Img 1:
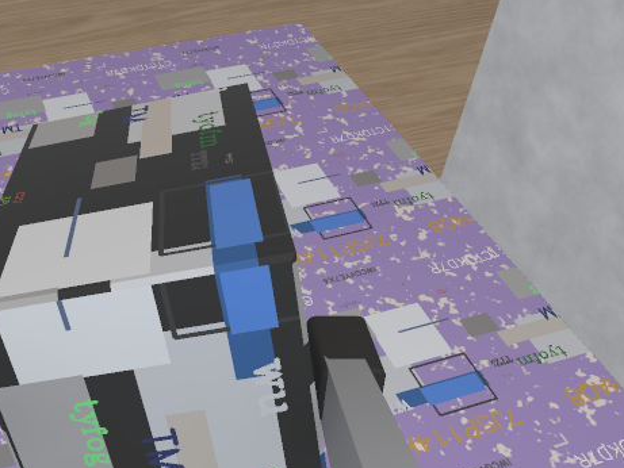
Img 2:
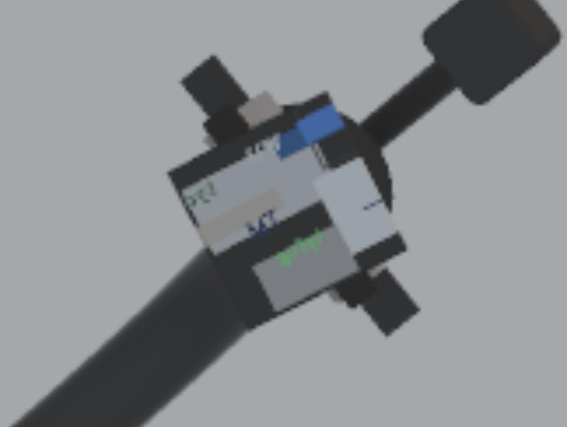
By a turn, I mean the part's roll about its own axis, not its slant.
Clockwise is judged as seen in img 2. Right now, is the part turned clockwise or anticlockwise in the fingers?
Clockwise
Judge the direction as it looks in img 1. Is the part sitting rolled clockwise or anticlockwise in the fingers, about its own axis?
Anticlockwise
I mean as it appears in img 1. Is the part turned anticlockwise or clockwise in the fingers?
Anticlockwise
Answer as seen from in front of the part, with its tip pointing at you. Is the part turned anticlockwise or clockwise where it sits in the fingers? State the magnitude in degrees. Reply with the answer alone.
12 deg clockwise
